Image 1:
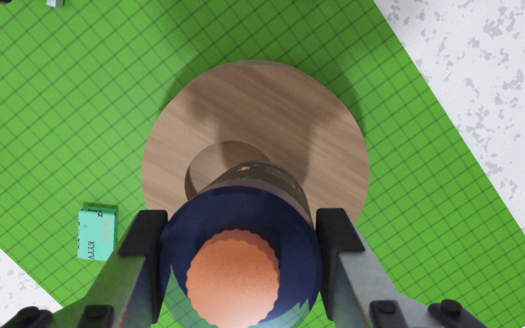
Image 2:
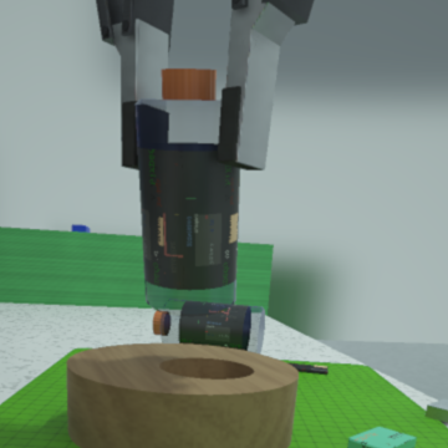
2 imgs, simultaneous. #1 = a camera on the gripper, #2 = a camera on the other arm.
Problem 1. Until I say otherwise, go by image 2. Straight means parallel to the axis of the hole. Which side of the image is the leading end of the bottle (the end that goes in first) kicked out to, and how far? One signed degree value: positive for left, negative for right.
-3°

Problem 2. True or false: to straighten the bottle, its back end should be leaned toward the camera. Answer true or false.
false

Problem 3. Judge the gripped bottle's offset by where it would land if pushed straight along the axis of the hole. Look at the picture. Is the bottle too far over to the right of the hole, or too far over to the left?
left

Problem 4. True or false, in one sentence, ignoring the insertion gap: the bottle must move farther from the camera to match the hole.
False, it must not move farther from the camera.

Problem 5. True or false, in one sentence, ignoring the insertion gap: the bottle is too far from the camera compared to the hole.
True, it is too far from the camera.
